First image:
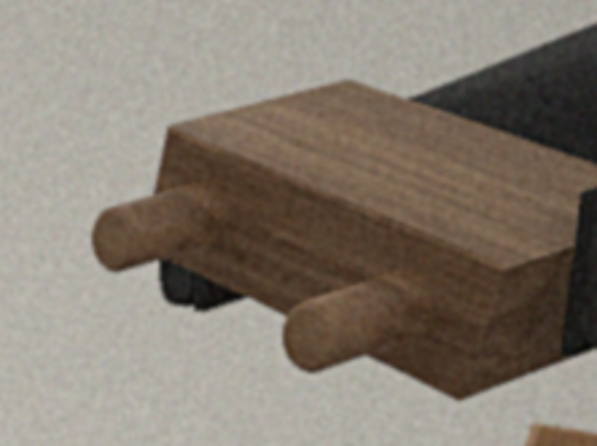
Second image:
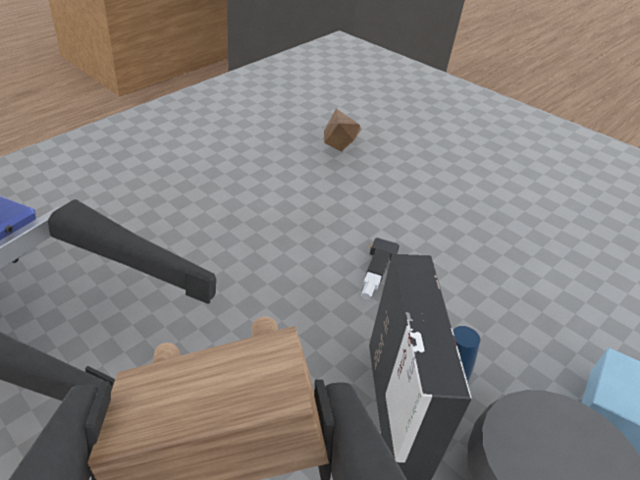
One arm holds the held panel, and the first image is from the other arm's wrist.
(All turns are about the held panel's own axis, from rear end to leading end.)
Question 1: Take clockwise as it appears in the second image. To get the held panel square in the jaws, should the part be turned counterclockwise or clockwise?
clockwise
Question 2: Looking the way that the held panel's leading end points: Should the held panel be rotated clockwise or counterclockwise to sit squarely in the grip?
clockwise
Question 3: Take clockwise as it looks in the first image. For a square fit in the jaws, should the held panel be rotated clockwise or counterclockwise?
counterclockwise
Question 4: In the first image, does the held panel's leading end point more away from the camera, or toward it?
toward
